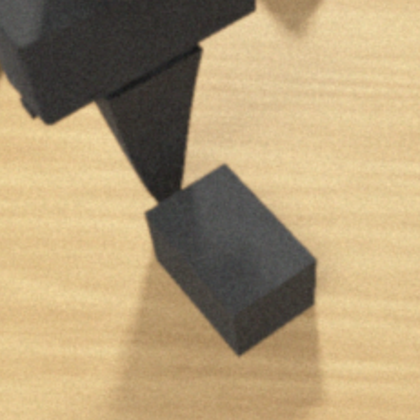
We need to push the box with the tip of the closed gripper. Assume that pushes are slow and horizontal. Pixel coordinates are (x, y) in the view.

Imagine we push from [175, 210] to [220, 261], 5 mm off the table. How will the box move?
It slides along with almost no turn.
